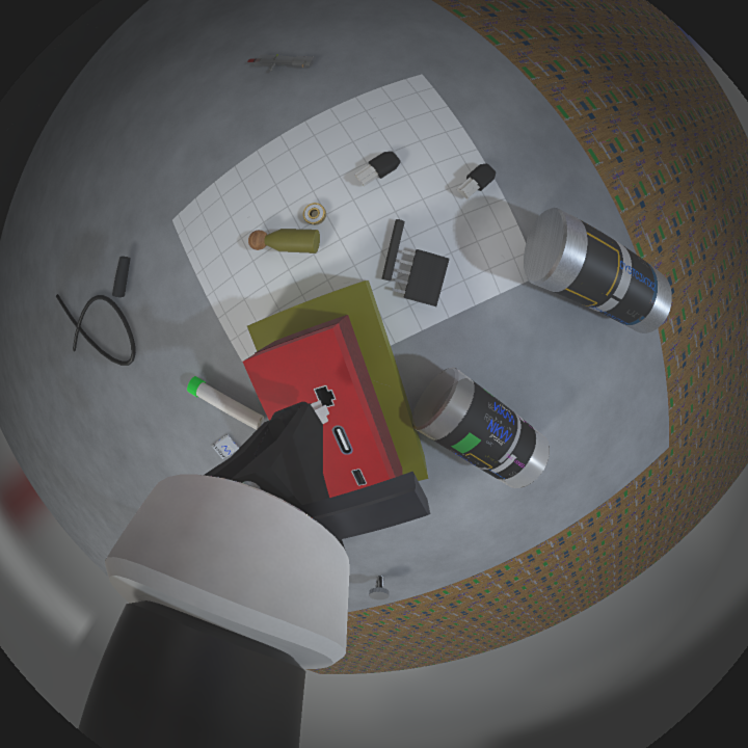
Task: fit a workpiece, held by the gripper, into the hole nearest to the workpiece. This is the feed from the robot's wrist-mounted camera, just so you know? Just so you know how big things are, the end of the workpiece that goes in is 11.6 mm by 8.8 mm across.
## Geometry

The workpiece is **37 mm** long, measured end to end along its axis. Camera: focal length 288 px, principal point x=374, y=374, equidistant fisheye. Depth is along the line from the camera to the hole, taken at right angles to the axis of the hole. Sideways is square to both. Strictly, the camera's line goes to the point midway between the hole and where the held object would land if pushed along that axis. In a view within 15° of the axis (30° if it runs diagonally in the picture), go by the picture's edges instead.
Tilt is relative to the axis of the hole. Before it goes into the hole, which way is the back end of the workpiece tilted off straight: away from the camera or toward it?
The back end is tilted 3.1° toward the camera.
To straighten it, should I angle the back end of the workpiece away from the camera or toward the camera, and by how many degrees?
Away from the camera, 3.1 degrees
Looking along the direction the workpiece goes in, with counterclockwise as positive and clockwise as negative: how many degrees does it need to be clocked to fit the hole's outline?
-6.0°
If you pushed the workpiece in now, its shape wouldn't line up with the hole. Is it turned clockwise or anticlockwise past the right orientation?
It's turned anticlockwise past it.
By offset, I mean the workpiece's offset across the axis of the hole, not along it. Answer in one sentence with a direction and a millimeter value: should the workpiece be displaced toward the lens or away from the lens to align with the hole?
It should be displaced 1.6 mm toward the lens.
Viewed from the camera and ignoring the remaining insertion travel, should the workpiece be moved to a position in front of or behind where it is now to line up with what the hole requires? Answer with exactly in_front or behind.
in_front
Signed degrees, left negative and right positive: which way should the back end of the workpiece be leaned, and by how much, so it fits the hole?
+17.9°
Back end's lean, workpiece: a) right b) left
b
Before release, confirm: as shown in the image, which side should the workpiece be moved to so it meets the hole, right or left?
Left
